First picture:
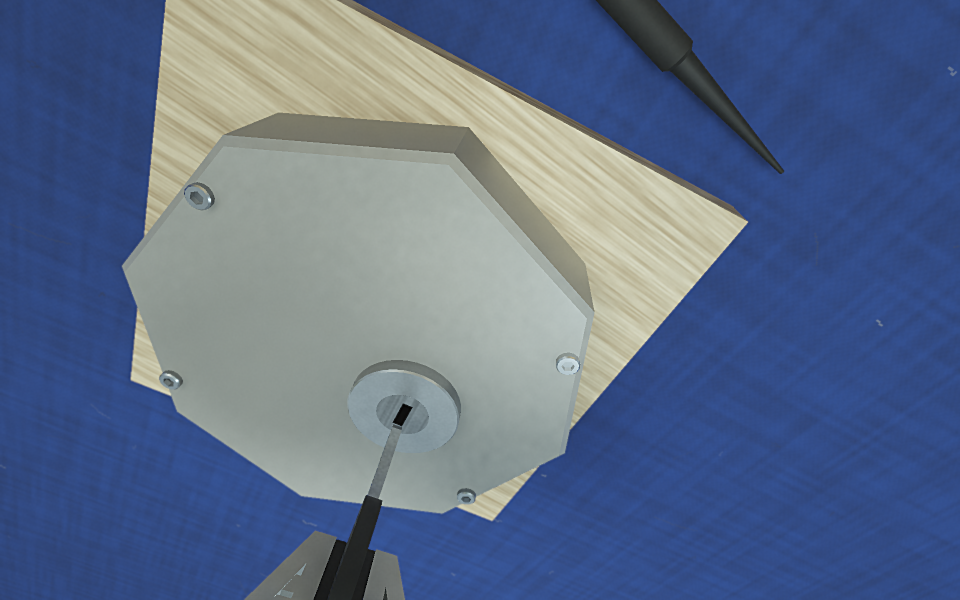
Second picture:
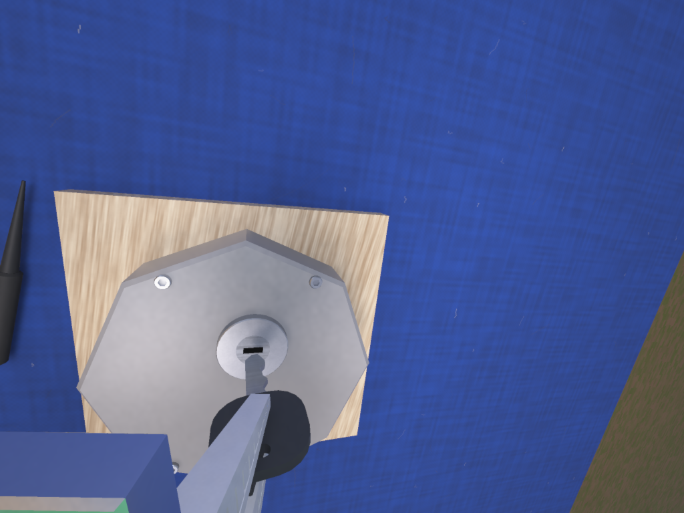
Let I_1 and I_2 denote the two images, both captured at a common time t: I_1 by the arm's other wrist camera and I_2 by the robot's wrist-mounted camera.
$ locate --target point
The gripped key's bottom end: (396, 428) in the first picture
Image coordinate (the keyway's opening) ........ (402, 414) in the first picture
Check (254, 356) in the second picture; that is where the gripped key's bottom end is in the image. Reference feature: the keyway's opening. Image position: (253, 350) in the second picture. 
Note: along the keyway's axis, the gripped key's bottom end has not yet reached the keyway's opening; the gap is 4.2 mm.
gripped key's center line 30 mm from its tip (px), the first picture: (354, 549)
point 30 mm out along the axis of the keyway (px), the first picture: (366, 525)
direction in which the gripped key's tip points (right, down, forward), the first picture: [0.12, -0.54, 0.83]
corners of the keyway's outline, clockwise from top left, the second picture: (243, 348), (263, 346), (262, 352), (243, 353)
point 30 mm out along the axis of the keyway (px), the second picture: (253, 403)
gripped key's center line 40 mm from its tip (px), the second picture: (261, 442)
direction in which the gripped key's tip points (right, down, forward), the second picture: [-0.31, -0.28, 0.91]
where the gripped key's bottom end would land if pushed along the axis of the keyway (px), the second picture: (254, 350)
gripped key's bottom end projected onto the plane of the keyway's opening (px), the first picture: (400, 415)
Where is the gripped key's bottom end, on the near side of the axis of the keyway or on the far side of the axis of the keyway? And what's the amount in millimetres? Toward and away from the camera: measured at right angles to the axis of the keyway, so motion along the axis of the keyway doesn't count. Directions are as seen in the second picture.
0 mm
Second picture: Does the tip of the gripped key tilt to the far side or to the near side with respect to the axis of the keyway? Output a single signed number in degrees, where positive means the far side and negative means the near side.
0
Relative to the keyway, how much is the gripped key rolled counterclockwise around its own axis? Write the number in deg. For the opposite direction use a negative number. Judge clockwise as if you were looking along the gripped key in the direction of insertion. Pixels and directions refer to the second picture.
5
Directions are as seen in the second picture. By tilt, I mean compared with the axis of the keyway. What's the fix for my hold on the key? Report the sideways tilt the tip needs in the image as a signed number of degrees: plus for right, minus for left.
2°
